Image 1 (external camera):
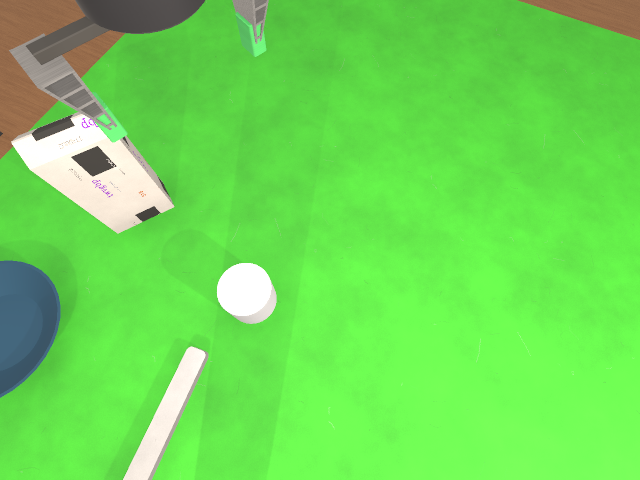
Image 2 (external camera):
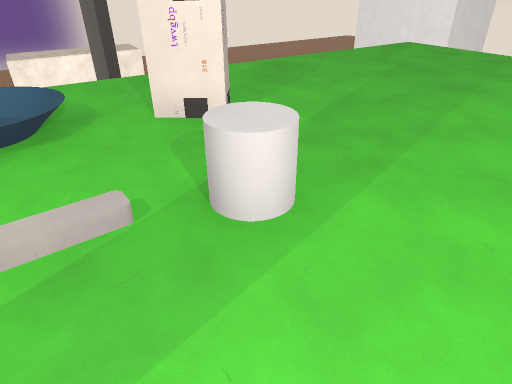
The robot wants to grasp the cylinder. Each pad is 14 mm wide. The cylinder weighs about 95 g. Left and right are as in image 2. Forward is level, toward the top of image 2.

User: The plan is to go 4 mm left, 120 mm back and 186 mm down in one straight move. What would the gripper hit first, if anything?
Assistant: The cylinder
